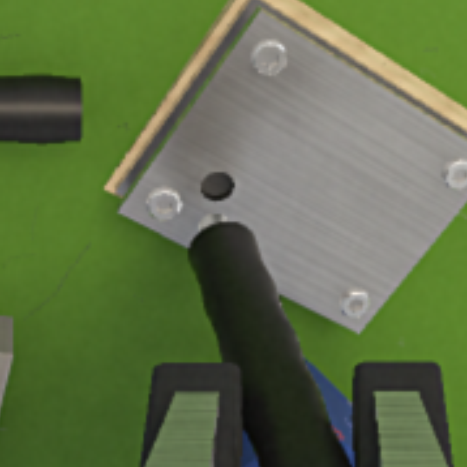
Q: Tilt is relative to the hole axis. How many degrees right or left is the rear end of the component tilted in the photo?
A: 4° right.
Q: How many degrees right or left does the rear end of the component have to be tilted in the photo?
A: 4° left.
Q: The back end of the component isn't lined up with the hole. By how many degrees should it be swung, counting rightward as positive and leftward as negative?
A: -4°
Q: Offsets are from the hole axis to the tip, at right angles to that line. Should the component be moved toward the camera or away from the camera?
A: toward the camera
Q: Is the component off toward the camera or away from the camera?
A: away from the camera
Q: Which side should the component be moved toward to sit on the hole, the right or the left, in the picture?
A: right
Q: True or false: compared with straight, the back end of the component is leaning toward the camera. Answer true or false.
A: false
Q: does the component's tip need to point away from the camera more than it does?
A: yes
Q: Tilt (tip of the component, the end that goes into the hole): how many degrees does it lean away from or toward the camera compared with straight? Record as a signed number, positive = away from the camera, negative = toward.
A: -5°
